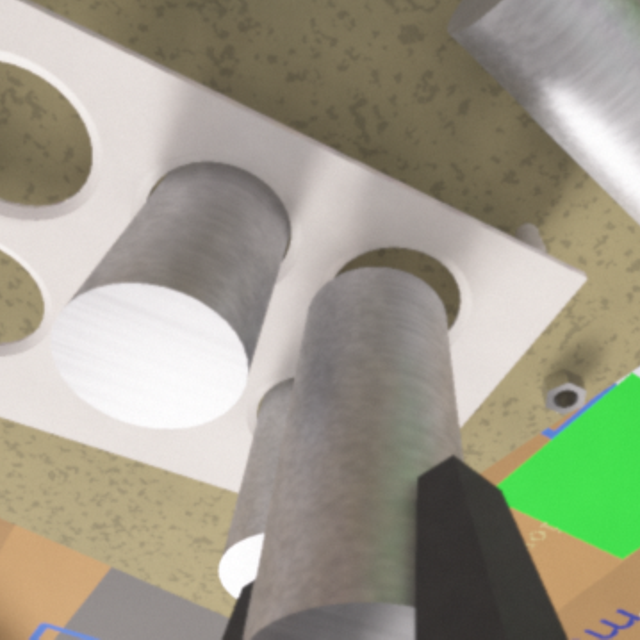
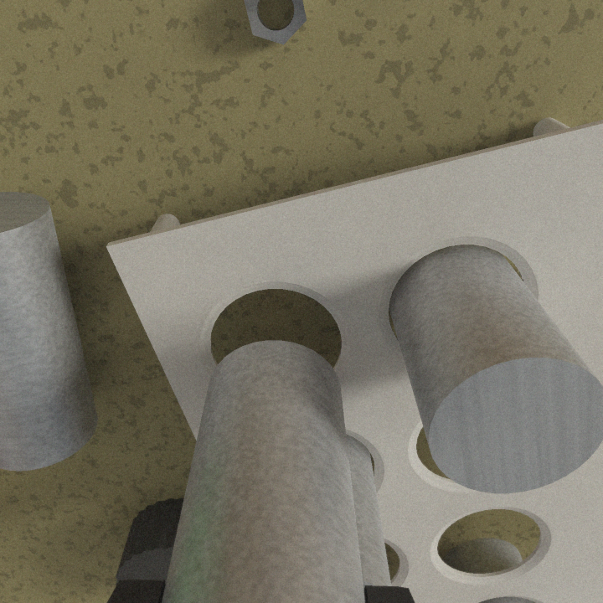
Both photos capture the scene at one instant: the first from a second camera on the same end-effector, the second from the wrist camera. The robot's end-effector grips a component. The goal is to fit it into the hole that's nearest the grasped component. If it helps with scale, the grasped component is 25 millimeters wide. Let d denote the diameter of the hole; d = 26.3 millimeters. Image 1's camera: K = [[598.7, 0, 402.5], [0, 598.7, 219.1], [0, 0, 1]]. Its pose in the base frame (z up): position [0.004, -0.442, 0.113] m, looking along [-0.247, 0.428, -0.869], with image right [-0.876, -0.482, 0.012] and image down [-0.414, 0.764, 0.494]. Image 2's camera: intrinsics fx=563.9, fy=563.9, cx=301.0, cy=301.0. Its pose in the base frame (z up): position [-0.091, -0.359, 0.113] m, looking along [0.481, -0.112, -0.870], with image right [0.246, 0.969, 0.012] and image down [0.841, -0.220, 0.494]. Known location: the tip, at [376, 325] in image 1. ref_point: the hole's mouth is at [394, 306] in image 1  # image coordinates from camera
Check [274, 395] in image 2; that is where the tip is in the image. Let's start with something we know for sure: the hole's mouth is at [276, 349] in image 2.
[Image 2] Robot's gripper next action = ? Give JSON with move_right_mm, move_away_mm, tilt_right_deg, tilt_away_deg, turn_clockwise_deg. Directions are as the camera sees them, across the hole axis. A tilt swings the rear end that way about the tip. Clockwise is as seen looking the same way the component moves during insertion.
{"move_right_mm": -0.2, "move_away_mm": -4.3, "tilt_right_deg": 0, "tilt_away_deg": 0, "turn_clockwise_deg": 0}
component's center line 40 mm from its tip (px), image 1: [368, 540]
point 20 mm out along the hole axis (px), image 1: [394, 382]
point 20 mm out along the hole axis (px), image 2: [272, 417]
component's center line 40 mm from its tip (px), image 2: [264, 597]
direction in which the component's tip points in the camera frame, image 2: [-0.01, -0.49, 0.87]
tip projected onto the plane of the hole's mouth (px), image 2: [276, 367]
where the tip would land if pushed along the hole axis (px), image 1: [377, 294]
